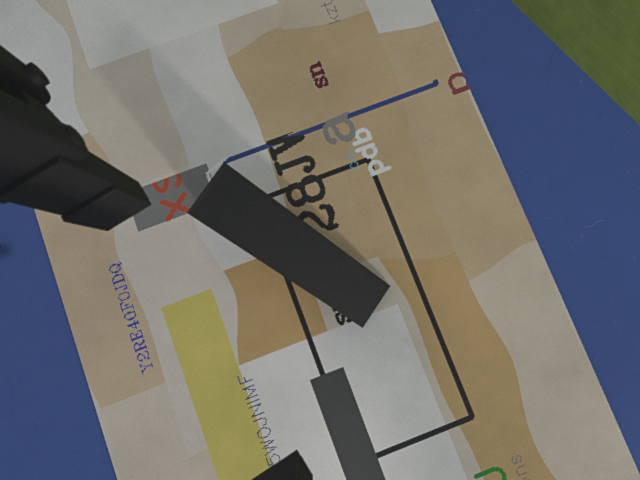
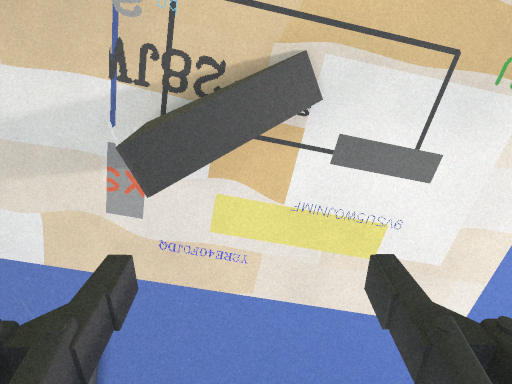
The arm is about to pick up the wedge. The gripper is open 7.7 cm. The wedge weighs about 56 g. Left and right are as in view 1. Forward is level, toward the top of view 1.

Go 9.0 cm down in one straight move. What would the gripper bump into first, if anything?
The wedge
